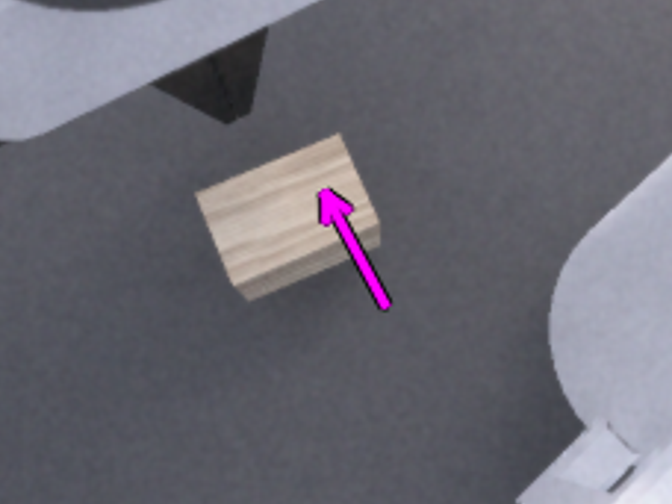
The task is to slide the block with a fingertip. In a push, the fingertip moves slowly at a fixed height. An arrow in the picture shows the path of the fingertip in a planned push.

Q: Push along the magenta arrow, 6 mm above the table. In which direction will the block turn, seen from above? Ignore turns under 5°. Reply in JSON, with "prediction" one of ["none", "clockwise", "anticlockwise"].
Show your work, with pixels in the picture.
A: The push goes from (385, 304) to (325, 194).
In the picture, it goes mostly up.
The center of mass is at (292, 221). Projected to the push's height, it's at (295, 227).
The push's line passes right of the center of mass.
Pushing up, right of the center of mass, turns it counterclockwise.
Answer: {"prediction": "anticlockwise"}
